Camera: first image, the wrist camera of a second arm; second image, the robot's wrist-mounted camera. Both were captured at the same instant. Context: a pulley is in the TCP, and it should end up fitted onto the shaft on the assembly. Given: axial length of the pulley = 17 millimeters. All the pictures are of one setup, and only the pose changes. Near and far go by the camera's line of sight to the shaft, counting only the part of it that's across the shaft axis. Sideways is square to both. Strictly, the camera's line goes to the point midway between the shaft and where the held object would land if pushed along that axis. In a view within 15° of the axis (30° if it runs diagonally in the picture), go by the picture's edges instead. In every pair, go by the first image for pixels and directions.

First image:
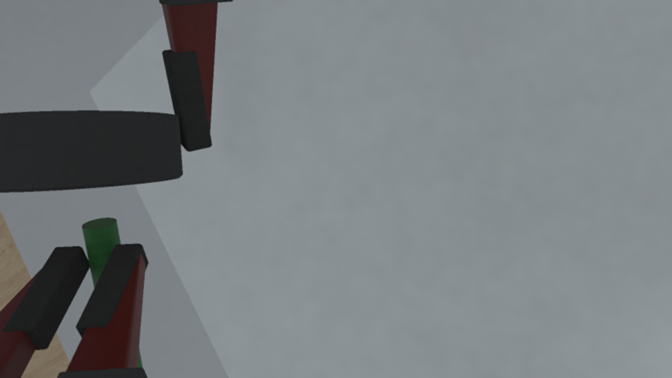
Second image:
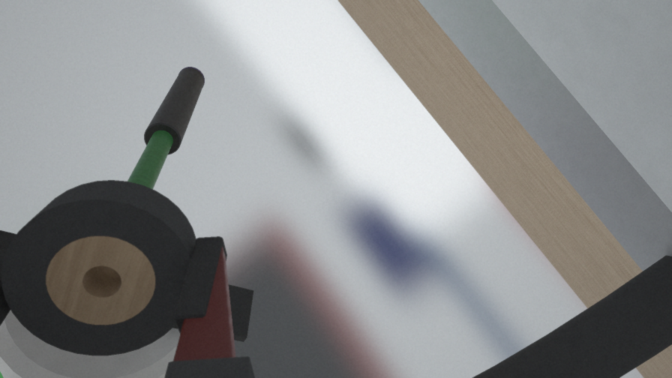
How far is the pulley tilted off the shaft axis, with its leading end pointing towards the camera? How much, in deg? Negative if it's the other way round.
11

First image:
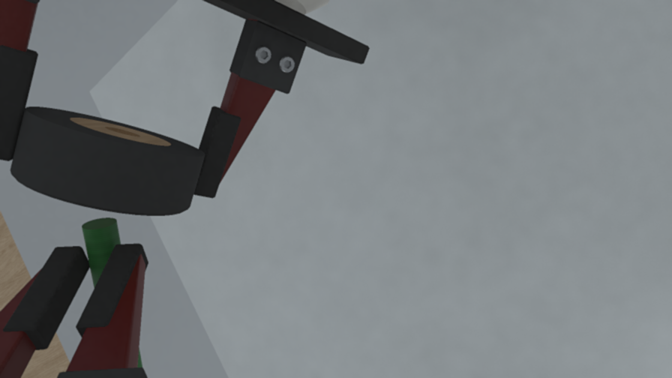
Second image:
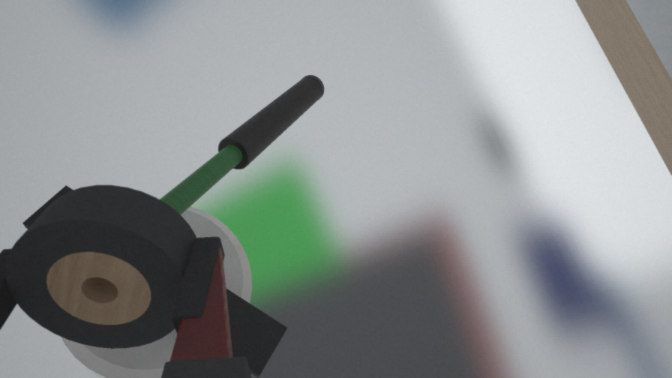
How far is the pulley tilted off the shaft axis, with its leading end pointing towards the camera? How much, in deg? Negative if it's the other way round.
0
